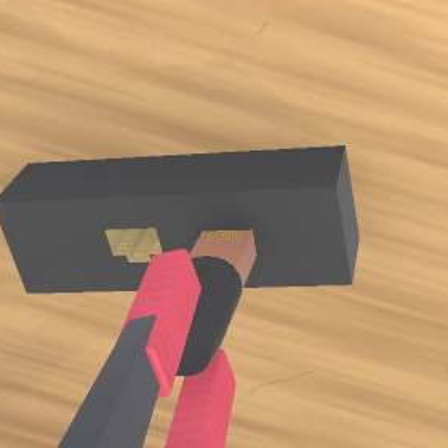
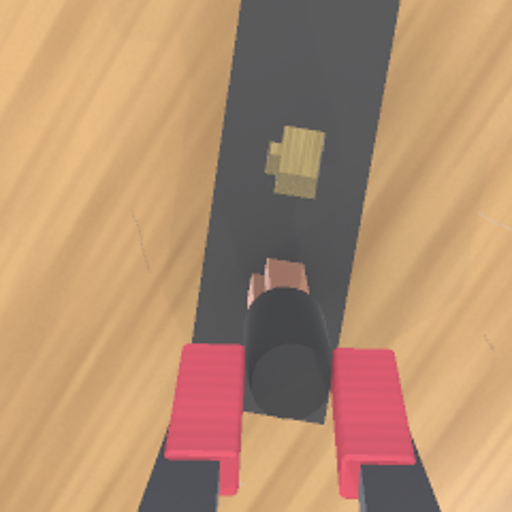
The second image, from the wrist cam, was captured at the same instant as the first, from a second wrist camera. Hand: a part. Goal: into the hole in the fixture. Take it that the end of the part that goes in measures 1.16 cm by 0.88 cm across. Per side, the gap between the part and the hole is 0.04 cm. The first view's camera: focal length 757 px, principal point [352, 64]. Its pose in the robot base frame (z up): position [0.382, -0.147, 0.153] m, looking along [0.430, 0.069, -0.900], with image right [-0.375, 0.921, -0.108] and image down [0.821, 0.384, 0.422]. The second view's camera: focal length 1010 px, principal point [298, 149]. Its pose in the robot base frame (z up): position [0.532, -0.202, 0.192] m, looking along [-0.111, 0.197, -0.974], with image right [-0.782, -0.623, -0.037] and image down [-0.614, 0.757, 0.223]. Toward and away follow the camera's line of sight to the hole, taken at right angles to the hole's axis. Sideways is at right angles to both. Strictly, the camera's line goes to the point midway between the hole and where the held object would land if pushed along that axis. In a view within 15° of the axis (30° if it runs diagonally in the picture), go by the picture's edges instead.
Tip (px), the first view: [229, 242]
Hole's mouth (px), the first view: [134, 242]
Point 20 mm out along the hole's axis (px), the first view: [98, 302]
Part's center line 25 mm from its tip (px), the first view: [195, 312]
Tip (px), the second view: [279, 290]
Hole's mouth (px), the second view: [299, 162]
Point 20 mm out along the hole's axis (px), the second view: [295, 192]
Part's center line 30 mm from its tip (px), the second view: [289, 364]
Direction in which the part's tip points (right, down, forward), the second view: [-0.07, -0.25, 0.97]
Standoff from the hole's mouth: 1.7 mm
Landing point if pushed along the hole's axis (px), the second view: [280, 286]
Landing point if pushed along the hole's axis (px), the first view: [231, 237]
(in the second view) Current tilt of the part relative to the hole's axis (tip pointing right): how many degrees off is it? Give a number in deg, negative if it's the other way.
-6.1
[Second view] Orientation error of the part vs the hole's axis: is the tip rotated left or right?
Left
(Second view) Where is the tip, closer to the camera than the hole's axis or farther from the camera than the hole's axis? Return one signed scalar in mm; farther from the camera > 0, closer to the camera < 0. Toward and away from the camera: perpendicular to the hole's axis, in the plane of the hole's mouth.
23.7
